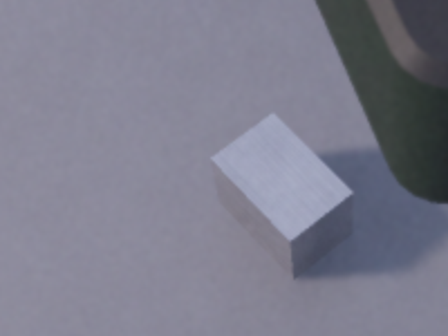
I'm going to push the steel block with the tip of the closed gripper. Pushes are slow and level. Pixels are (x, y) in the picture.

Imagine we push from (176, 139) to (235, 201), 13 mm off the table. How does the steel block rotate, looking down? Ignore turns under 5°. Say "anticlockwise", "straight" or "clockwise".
anticlockwise
